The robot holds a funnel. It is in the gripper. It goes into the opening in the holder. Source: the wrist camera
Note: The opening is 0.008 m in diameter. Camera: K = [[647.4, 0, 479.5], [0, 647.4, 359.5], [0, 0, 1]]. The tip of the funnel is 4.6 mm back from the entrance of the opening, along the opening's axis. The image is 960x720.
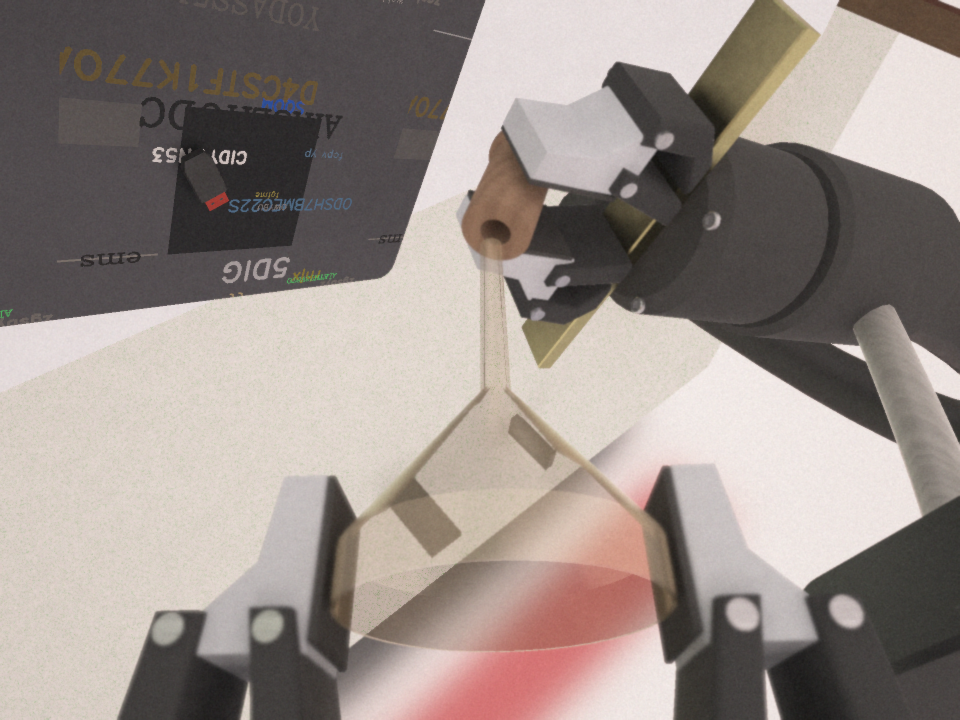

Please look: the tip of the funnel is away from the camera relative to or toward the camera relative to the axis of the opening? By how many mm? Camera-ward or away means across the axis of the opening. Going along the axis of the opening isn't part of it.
Away, 0.6 mm
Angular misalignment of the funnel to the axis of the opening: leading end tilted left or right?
Left
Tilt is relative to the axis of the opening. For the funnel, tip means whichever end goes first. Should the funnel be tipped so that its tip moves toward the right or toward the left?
Its tip should move toward the right.
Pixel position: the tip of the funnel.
[490, 245]
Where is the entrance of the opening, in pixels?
[495, 232]
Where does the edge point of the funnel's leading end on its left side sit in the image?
[480, 243]
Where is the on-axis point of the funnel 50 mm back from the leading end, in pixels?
[496, 420]
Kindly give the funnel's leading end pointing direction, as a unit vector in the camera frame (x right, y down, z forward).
[-0.01, -0.81, 0.58]
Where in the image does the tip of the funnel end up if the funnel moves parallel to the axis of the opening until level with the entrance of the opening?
[495, 234]
